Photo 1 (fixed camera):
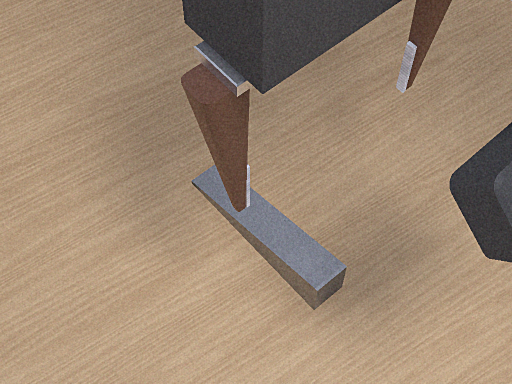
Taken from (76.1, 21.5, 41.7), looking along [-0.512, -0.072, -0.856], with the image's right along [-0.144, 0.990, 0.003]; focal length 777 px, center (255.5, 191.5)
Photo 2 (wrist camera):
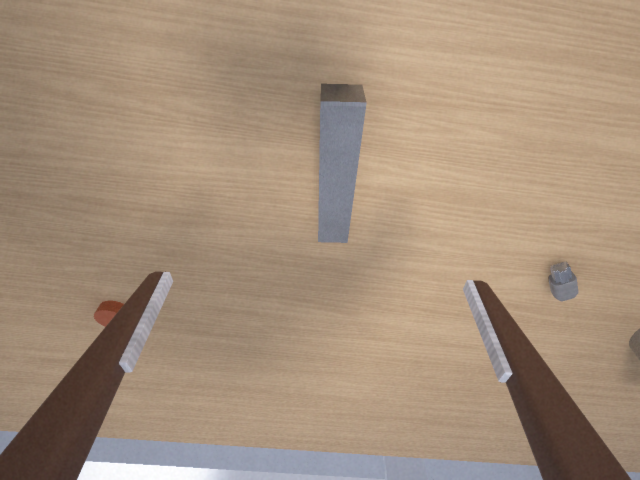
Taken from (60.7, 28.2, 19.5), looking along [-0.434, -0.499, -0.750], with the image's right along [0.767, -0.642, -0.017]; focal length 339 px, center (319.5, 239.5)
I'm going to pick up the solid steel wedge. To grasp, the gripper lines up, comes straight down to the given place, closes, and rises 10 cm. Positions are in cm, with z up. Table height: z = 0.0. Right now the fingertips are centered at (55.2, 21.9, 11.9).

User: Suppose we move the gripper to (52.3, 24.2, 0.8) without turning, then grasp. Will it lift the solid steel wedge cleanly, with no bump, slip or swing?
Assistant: No

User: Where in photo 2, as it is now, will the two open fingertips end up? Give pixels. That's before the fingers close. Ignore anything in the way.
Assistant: (175, 133) and (342, 137)

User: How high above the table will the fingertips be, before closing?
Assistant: 0.8 cm

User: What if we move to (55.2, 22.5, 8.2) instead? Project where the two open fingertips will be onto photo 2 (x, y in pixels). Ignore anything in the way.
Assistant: (190, 199) and (429, 206)

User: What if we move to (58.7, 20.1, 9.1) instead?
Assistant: (294, 205) and (550, 212)

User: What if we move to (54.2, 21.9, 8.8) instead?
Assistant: (184, 229) and (418, 235)

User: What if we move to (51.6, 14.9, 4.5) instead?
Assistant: (272, 272) and (423, 276)
